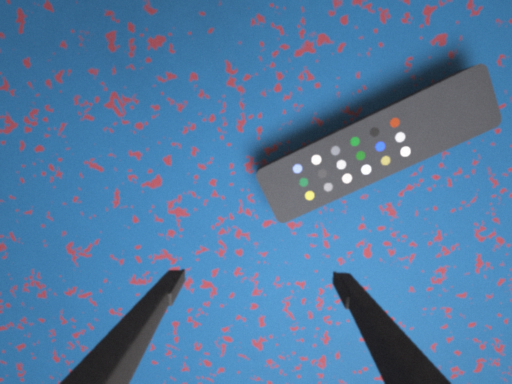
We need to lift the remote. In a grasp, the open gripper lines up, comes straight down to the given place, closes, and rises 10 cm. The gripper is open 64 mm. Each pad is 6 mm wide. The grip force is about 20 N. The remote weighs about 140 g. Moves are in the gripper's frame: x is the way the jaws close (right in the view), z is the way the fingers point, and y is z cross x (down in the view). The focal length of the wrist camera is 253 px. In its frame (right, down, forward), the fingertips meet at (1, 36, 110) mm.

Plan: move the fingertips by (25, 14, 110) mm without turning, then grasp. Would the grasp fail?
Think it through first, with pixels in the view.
Open fingertips: (251, 223) and (325, 224)
Their height above the table: 8 mm
Way in: clear.
Between the pads: nothing. They close 2 mm to the side of it.
Answer: Yes.

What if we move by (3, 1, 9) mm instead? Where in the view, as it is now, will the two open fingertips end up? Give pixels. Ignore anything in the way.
(197, 267) and (333, 269)

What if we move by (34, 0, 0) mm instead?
(262, 275) and (410, 278)
